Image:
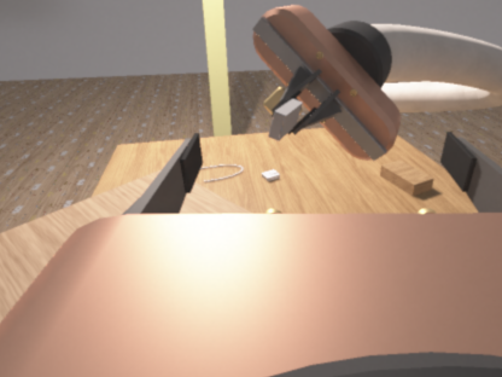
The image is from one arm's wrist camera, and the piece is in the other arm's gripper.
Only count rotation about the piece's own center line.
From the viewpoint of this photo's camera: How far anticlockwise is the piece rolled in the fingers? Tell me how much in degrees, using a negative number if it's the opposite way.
28

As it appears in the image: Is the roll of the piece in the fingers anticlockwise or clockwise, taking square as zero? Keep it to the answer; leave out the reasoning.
Anticlockwise

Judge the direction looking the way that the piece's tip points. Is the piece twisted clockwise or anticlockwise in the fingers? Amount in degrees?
Clockwise, 28°

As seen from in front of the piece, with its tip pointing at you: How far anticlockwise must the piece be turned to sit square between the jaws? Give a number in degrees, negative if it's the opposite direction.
-28
